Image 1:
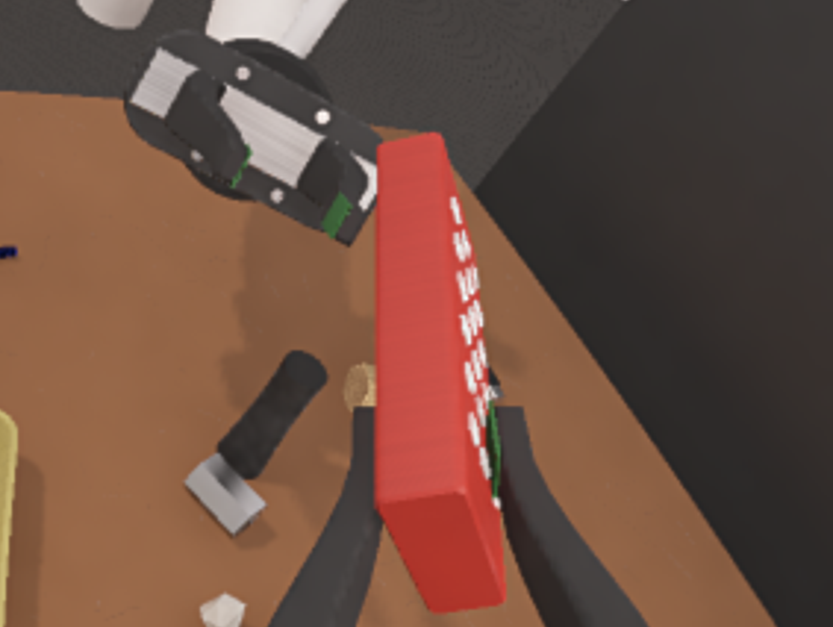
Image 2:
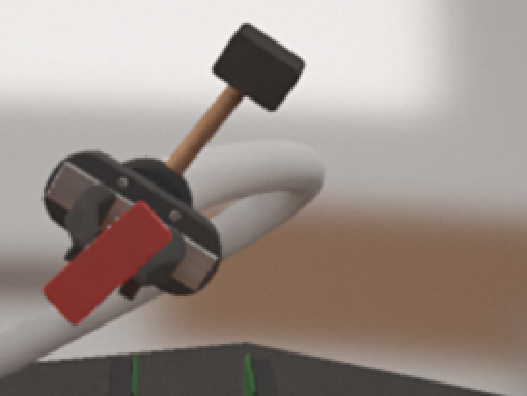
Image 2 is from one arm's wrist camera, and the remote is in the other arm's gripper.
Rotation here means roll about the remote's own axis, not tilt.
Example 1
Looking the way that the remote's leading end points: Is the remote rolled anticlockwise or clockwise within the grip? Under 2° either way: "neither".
Anticlockwise
